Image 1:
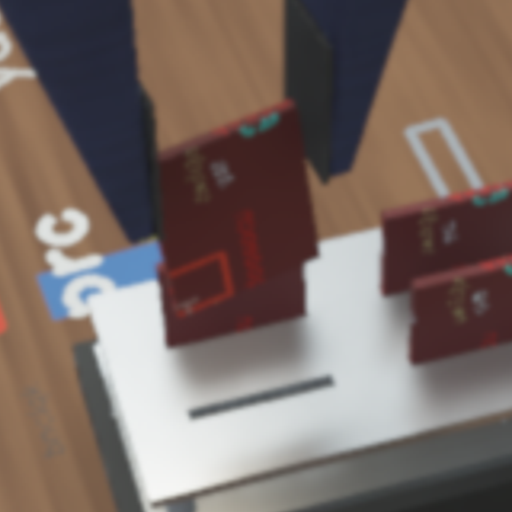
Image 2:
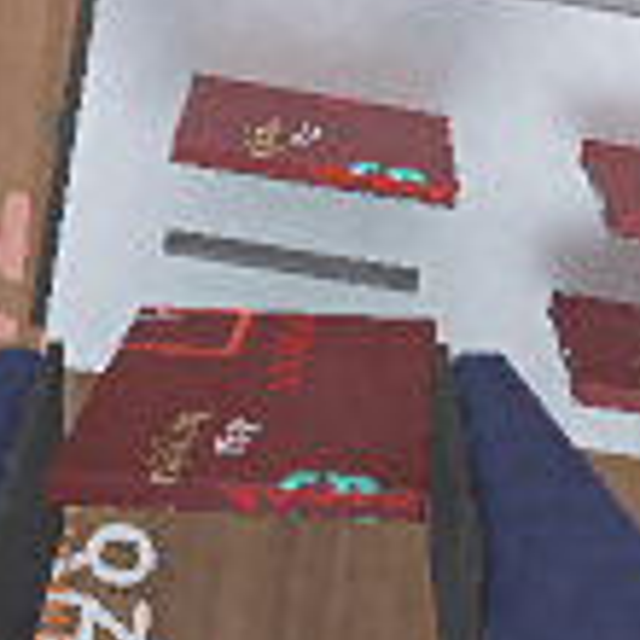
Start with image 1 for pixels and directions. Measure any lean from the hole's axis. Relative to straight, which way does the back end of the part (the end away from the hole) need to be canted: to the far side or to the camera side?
Camera side
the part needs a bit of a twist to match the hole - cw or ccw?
cw
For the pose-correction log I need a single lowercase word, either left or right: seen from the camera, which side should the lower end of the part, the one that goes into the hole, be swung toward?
left
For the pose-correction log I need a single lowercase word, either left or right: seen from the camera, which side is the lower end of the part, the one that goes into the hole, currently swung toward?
right
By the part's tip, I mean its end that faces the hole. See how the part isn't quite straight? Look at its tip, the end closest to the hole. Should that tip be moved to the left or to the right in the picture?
Left
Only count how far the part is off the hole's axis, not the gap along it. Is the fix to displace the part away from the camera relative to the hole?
No
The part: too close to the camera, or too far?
Too far
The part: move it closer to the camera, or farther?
Closer
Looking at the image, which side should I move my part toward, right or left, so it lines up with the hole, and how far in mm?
Right, 1.0 mm
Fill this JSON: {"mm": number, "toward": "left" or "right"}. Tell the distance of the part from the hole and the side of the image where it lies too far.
{"mm": 1.0, "toward": "left"}
